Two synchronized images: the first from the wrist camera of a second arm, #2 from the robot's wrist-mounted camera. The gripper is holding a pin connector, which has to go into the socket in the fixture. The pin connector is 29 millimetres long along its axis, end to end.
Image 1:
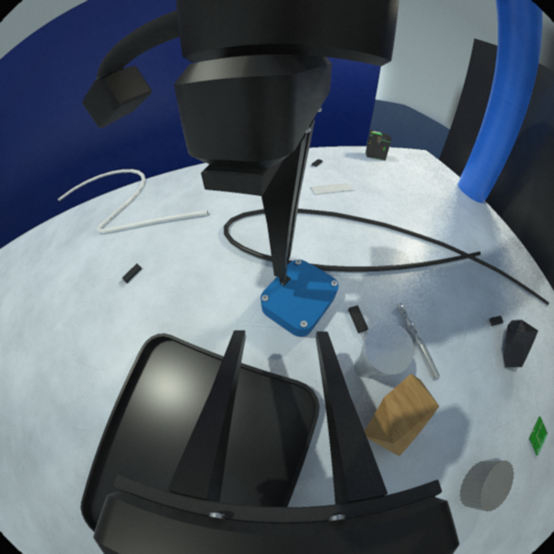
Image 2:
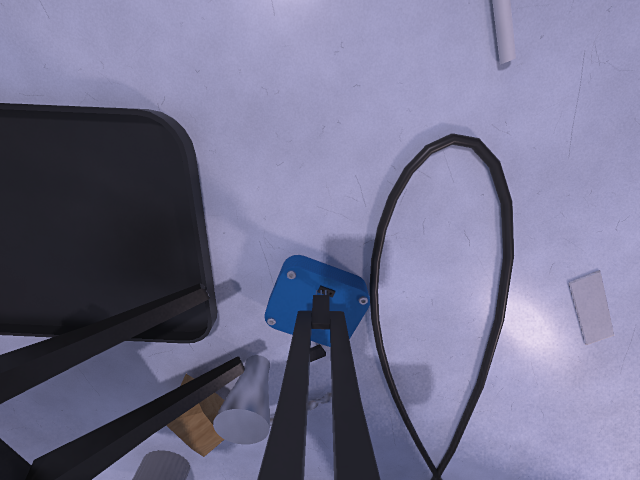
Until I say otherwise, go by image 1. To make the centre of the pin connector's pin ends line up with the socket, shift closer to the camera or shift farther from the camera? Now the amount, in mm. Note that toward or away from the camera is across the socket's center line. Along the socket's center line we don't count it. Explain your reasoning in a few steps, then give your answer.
Image 1: tip at (282, 282), socket at (285, 280)
Image 2: tip at (321, 290), socket at (326, 292)
Let g be the gap along the axis, d the offset away from image 1's camera, and s the offset to the right in image 1
s ≈ -1.8 mm
In image 1 it looks -2.1 mm out along the axis: 0.56 g + 0.83 d + 0.01 s = -2.1
In image 2 it looks -1.0 mm out along the axis: 0.57 g - 0.16 d + 0.81 s = -1.0
Solving: g = 0.1 mm, d = -2.6 mm
Answer: farther, 2.6 mm
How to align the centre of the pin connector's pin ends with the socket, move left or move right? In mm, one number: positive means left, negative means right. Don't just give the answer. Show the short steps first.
Tip at (282, 282), socket at (285, 280)
Gap along the axis ≈ 0.2 mm
Pushed straight in, it lands at (282, 283)
Its miss has a component of 2.3 px left
Scale that way ≈ 1.29 px/mm
Offset = 2.3 / 1.29 = 1.8 mm
Answer: -1.8
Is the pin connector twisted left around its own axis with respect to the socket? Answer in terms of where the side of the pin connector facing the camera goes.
no
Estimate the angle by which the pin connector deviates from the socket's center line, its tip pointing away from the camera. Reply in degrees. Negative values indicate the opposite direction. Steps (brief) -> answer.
Tip at (282, 282)
10 mm back along its center line: (283, 275)
If it were straight, that would be at (283, 275)
The difference has a component of 0.0 px closer to the camera
At about 1.1 px/mm, that's 0.0 / 1.1 = 0.0 mm
Its rear end leans asin(0.0 / 10) = 0° that way
Answer: 0
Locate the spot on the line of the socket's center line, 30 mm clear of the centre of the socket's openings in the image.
(286, 255)
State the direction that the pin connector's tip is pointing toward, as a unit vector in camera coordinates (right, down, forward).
[0.00, 0.58, 0.82]
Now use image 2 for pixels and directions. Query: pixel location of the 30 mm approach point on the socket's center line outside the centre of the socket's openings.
(327, 329)
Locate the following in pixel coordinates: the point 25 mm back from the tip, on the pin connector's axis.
(320, 320)
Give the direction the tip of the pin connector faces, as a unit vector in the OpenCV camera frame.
[0.02, -0.42, 0.91]
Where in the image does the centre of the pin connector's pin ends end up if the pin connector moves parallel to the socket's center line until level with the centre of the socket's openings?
(321, 290)
